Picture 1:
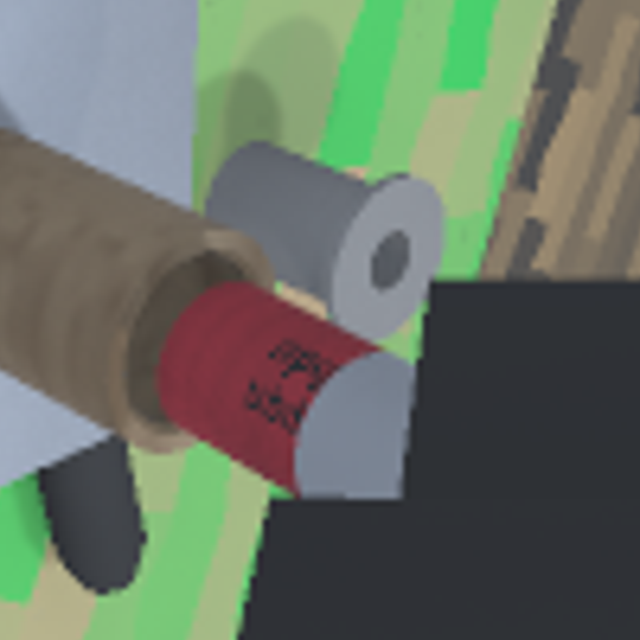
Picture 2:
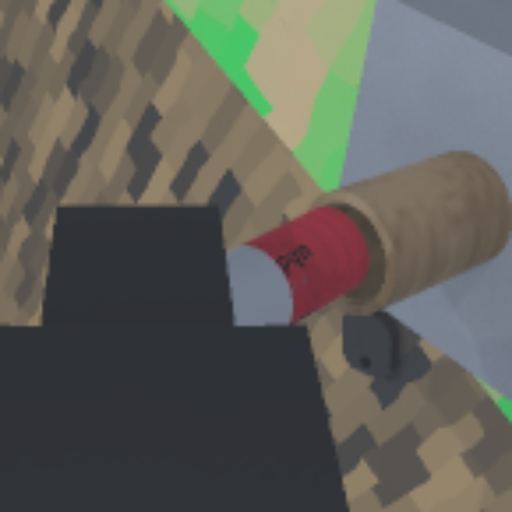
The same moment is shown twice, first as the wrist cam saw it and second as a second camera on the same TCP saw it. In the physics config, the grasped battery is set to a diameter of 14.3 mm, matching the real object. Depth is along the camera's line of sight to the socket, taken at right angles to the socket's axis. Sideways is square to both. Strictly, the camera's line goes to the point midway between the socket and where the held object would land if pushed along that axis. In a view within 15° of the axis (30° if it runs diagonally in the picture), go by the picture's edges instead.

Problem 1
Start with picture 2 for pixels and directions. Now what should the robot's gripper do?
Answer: Tilt the grasped battery's rear end 6 degrees up in the image and 3 degrees farther from the camera, pivoting on its tip. Move the grasped battery 2 mm down in the image. Then slide it straight in.
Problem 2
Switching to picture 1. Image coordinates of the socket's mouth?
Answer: (195,342)
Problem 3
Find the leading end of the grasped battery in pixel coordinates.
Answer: (218,356)
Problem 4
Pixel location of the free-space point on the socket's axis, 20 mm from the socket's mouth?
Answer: (369,427)
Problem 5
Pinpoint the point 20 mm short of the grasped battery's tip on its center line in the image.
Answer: (375,442)
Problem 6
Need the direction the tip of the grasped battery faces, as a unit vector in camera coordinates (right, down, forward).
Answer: [-0.75, -0.25, 0.62]
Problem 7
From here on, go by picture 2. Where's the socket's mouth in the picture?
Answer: (346,254)
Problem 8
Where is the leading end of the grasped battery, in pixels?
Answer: (334,248)
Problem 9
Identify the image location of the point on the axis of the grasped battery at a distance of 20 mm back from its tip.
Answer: (248,295)
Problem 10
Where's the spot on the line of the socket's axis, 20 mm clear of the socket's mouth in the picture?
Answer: (251,289)
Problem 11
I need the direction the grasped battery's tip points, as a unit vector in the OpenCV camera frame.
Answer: [0.75, -0.25, 0.62]
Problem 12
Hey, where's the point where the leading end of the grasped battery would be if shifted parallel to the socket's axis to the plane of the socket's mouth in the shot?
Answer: (342,245)
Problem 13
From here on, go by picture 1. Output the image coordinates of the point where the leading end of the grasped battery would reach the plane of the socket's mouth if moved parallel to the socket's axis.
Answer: (204,349)
